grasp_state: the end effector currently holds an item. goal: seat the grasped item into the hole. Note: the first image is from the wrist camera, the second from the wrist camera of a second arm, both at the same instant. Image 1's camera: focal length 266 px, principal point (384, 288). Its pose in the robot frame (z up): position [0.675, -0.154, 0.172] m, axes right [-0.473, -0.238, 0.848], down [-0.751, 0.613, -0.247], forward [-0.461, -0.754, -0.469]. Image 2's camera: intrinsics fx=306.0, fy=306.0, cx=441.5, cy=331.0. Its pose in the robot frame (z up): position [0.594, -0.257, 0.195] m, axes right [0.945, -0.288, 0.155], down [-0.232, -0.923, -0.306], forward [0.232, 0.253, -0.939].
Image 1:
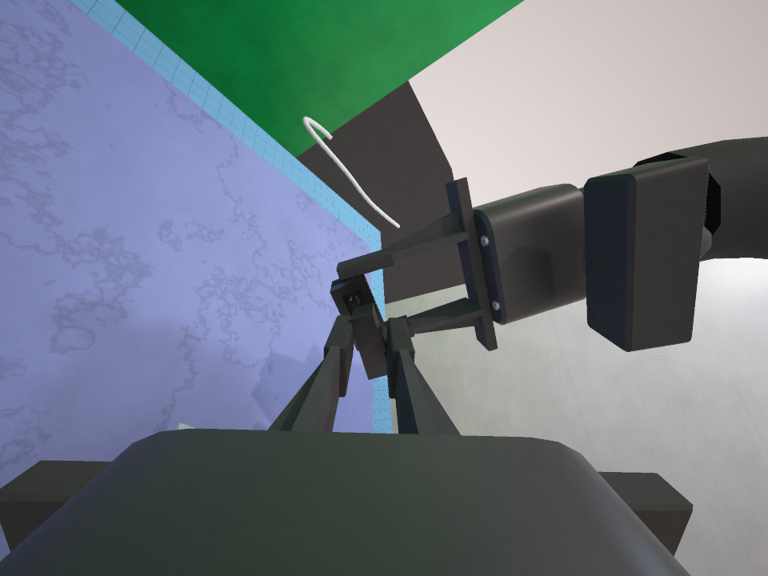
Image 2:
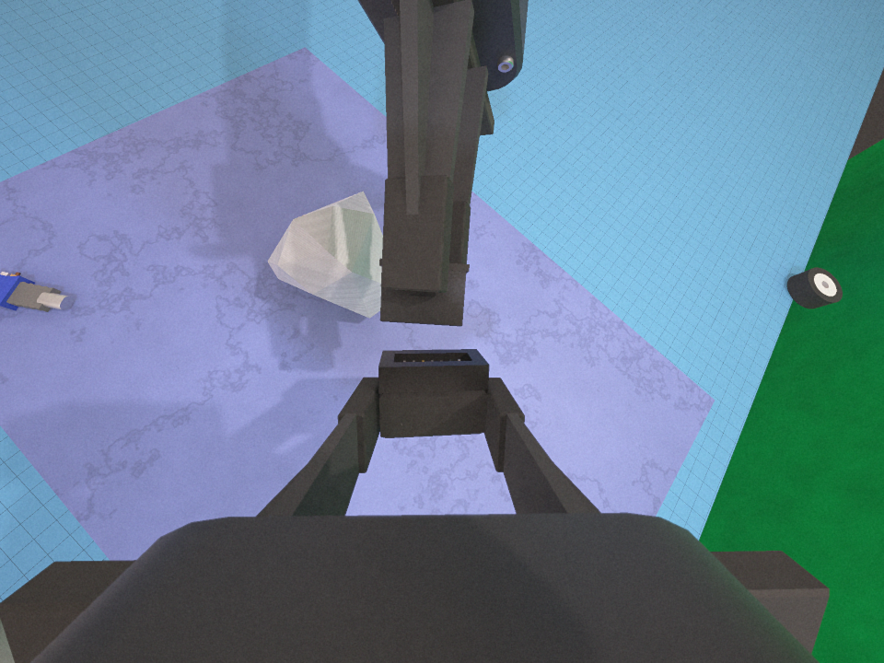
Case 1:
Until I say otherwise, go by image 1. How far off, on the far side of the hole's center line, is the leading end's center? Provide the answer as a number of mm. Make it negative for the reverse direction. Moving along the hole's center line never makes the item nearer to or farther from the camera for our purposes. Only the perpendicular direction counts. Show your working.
Image 1: leading end at (371, 329), hole at (361, 315)
Image 2: leading end at (422, 322), hole at (432, 357)
Let g be the gap along the axis, d the offset away from image 1's camera, and s the offset to the right in image 1
s ≈ 3.4 mm
In image 1 it looks 6.8 mm out along the axis: 0.35 g + 0.94 d - 0.04 s = 6.8
In image 2 it looks 10.4 mm out along the axis: 0.95 g + 0.04 d - 0.3 s = 10.4
Solving: g = 11.9 mm, d = 2.9 mm
So: +2.9
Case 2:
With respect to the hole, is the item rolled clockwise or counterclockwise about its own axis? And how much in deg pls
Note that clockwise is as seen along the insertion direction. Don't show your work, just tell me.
6 degrees clockwise
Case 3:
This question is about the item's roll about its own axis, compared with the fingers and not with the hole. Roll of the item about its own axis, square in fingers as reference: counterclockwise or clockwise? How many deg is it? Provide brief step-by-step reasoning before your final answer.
Across its leading end, its midline runs from (362, 332) to (380, 327)
Square in the fingers, that would run from (361, 329) to (380, 330)
So it's rolled about 19° counterclockwise
So: 19 degrees counterclockwise
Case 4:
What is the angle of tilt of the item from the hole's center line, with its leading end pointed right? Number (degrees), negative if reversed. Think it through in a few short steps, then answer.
Leading end at (371, 329)
10 mm back along its center line: (370, 339)
If it were straight, that would be at (373, 339)
The difference has a component of 2.6 px left
At about 2.48 px/mm, that's 2.6 / 2.48 = 1.0 mm
Its tail end leans asin(1.0 / 10) = 6° that way, so its leading end points right
So: +6
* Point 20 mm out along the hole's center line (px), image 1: (363, 332)
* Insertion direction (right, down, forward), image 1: [-0.14, -0.25, 0.96]
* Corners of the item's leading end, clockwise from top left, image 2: (379, 321), (384, 319), (460, 323), (462, 326)
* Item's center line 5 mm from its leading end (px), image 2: (422, 306)
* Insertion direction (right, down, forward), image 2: [-0.02, 0.98, 0.22]
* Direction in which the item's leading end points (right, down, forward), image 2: [-0.06, 0.99, 0.12]
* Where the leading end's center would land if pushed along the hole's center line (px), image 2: (421, 359)
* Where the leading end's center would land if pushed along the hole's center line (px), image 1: (369, 319)
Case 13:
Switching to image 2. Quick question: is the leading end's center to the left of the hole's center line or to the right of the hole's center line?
Left
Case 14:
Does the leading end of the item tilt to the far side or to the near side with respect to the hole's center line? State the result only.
Near side
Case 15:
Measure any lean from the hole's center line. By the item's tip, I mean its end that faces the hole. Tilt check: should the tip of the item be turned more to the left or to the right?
right
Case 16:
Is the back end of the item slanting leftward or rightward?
It slants rightward.
